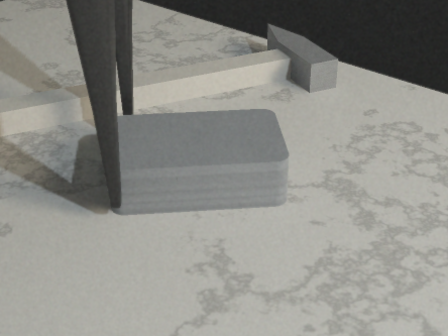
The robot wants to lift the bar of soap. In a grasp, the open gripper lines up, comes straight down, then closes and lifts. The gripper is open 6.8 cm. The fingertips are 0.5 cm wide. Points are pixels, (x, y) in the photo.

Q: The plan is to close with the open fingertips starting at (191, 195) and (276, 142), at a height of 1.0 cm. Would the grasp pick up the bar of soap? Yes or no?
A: No
